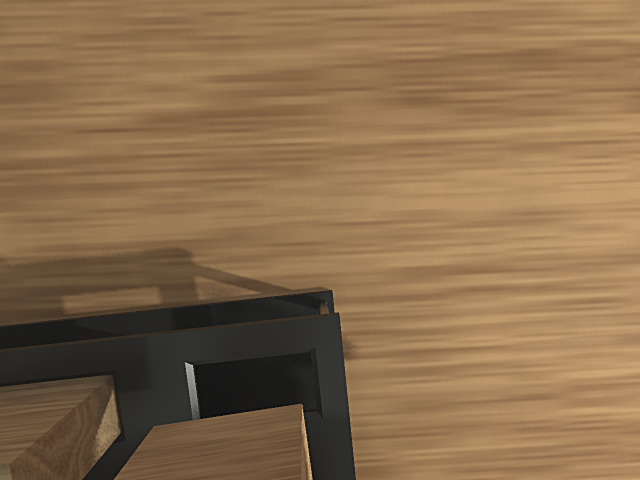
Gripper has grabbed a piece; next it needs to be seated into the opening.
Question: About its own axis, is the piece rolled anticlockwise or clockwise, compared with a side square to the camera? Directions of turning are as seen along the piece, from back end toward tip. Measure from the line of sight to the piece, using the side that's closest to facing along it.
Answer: Anticlockwise

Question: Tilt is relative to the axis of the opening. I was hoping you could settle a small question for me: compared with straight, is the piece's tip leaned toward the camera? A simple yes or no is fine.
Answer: No

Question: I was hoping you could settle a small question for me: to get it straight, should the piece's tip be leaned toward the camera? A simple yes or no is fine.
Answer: Yes

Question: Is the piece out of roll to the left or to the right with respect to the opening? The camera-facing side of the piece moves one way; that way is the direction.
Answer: Left

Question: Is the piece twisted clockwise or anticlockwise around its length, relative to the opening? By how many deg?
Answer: Anticlockwise, 1.7 deg

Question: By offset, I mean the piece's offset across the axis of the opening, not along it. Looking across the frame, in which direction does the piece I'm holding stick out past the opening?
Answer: To the left.

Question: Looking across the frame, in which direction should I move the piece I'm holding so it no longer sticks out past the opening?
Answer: To the right.

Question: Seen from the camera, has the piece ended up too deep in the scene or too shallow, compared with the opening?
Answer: Too deep

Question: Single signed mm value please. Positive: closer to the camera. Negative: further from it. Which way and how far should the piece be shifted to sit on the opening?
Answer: 4
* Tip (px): [234, 452]
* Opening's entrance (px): [254, 390]
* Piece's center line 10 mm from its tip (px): [226, 476]
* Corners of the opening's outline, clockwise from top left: [191, 367], [310, 353], [316, 413], [199, 427]
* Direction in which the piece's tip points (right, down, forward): [-0.04, -0.03, 1.00]
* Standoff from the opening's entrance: 29 mm
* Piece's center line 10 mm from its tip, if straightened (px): [226, 477]
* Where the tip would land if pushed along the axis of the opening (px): [249, 399]
